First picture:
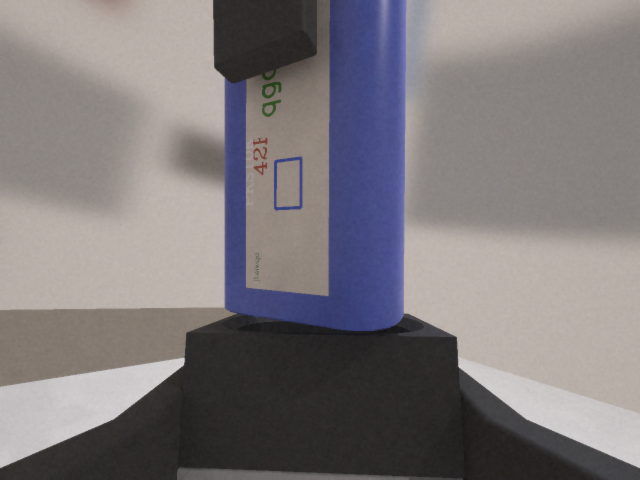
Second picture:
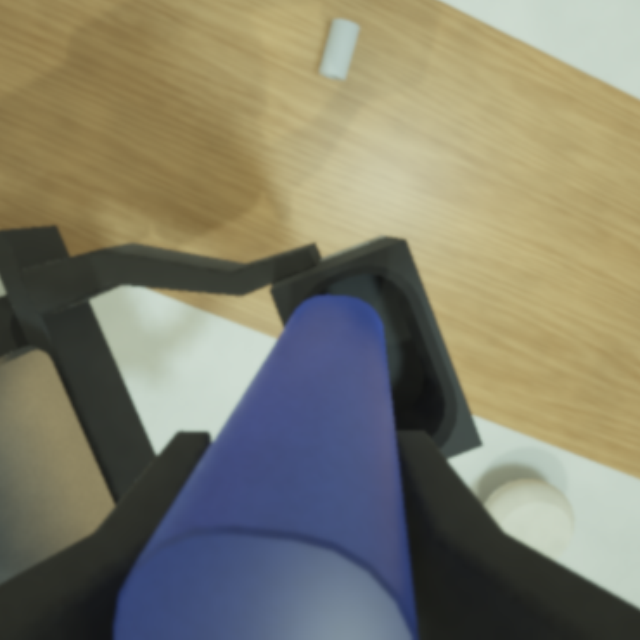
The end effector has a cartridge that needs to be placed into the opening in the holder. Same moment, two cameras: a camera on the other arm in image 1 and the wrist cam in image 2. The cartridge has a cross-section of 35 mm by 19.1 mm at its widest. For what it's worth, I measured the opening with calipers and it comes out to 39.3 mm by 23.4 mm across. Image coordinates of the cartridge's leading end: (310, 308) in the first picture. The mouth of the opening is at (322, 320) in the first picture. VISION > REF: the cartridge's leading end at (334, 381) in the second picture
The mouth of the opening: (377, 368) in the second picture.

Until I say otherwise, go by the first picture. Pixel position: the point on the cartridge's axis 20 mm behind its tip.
(310, 206)

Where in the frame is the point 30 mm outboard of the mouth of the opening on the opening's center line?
(322, 192)

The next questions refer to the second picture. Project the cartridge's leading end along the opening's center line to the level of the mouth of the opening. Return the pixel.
(333, 375)

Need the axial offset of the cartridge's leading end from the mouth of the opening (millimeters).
3.7

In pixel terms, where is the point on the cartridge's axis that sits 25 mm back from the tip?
(322, 445)

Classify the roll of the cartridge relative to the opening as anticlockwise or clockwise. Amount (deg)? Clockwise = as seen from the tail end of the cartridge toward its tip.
22.2° clockwise

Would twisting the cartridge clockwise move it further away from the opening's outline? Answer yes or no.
Yes

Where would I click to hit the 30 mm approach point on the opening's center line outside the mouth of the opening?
(408, 430)

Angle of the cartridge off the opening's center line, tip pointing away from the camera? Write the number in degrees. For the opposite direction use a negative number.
-0.5

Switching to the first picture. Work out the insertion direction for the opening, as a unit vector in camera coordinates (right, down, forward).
[-0.01, 0.99, -0.13]

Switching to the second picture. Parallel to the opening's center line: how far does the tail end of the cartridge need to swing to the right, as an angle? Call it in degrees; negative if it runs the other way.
8.3

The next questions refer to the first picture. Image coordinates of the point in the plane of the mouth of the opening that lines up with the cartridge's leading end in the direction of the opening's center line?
(310, 328)
